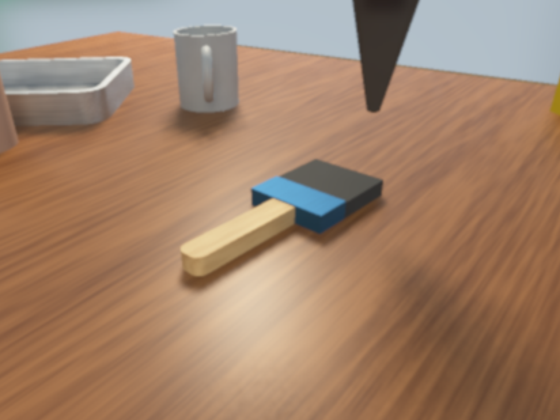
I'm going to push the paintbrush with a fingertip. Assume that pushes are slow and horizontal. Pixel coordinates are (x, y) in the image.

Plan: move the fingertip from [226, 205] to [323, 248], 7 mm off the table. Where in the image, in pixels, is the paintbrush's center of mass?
[294, 204]

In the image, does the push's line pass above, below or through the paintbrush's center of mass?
Below it

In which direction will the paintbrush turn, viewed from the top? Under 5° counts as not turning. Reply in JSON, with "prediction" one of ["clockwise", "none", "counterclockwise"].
{"prediction": "counterclockwise"}
